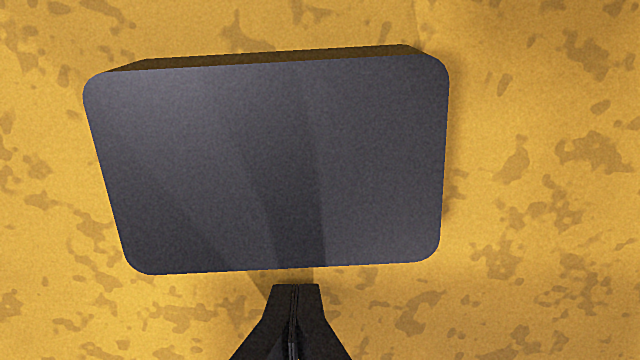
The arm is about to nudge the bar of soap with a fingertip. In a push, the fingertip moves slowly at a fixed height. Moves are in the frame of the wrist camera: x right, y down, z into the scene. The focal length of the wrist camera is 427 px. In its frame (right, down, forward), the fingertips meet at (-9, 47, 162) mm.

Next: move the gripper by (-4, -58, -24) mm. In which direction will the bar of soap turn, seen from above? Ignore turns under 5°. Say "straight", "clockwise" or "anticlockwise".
straight

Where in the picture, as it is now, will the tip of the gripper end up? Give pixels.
(280, 147)

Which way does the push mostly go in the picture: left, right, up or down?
up
